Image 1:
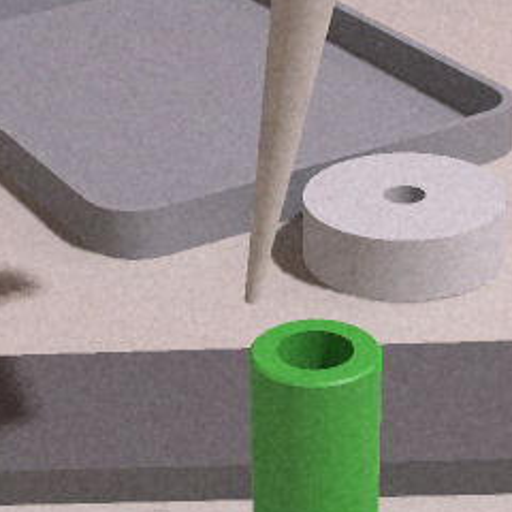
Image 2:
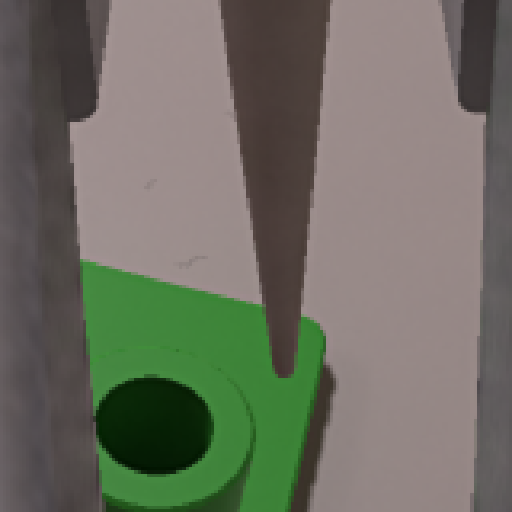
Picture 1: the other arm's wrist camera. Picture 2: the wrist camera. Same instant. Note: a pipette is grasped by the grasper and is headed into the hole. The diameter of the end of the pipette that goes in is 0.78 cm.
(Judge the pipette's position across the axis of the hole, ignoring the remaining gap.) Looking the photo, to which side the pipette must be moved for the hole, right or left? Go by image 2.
Left
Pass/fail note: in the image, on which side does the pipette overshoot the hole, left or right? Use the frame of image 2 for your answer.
Right
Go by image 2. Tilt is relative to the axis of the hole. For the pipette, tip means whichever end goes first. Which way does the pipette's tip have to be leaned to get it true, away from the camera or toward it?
Away
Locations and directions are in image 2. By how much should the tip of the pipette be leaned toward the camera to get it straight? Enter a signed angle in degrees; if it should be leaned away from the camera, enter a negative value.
-4°
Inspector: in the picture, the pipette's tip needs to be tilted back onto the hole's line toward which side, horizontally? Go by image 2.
Left
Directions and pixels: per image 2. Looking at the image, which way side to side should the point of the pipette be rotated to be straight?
Left
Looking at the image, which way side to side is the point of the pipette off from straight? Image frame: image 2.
Right
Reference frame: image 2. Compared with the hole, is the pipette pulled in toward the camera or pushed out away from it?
Pushed out
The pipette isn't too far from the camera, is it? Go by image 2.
Yes, it is.
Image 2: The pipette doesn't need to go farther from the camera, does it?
No, it doesn't.
